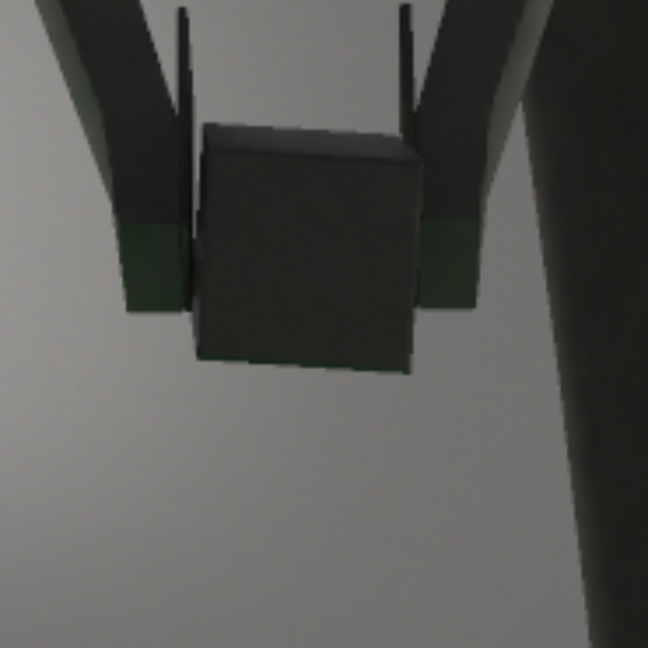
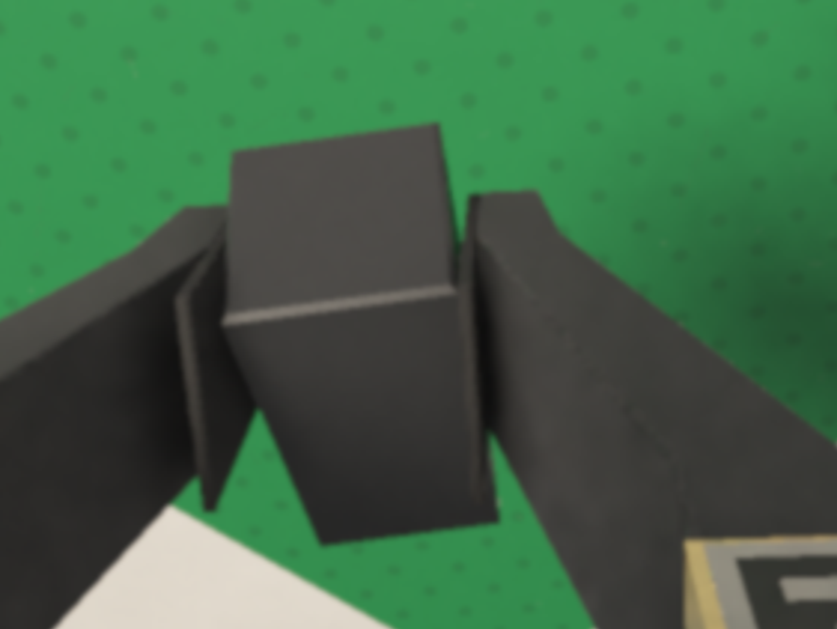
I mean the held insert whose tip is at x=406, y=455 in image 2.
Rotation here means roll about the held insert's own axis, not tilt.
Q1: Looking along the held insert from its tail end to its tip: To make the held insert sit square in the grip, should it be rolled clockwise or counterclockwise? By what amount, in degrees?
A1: Clockwise, 5°

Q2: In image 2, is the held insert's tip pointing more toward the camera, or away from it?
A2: Away

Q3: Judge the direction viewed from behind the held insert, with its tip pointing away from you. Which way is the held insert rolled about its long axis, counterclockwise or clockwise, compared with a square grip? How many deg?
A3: Counterclockwise, 5°

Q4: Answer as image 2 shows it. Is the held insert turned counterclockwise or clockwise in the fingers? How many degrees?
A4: Counterclockwise, 5°

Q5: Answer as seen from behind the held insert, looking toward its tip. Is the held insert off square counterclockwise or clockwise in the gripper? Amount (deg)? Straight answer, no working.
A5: Counterclockwise, 5°
